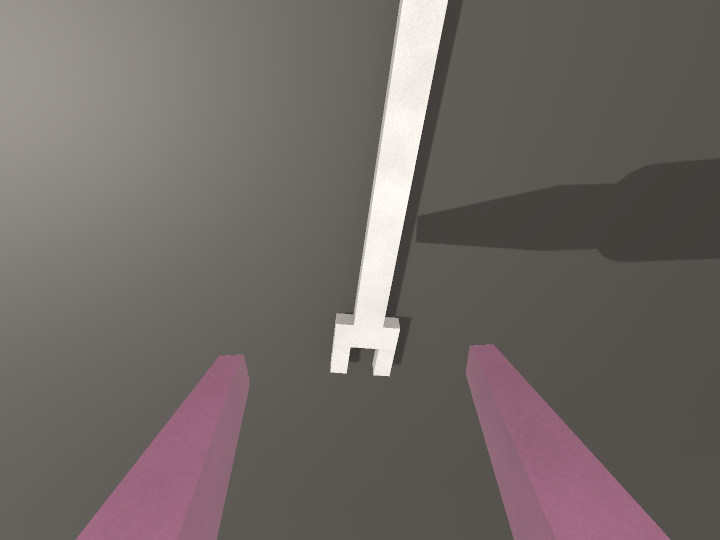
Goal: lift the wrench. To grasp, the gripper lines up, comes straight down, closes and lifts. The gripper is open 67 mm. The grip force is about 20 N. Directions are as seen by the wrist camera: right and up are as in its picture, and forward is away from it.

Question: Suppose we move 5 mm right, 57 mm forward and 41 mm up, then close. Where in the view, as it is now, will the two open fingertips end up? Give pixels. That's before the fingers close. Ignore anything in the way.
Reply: (292, 244) and (445, 238)

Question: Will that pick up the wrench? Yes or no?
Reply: No
